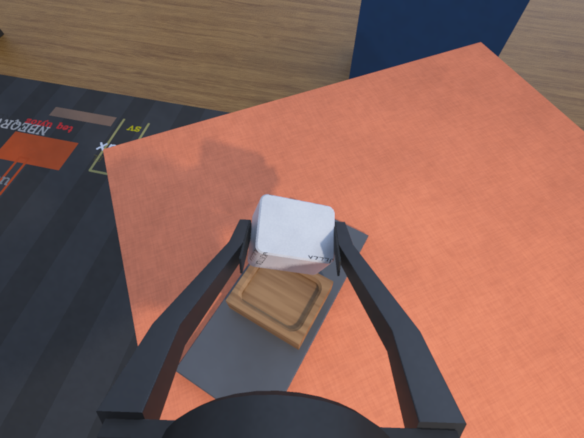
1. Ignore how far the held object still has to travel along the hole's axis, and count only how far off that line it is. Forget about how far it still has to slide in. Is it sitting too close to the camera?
No
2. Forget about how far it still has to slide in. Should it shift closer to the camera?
Yes
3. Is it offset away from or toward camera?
Away
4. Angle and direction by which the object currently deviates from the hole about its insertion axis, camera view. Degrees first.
28° counterclockwise
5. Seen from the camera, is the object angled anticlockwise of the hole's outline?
Yes
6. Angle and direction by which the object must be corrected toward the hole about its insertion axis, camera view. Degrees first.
28° clockwise
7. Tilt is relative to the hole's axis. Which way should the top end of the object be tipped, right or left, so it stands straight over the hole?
It should be tipped left.
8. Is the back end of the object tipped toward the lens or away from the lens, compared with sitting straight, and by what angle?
Toward the lens, 7°
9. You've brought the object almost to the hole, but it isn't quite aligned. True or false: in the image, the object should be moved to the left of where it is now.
True
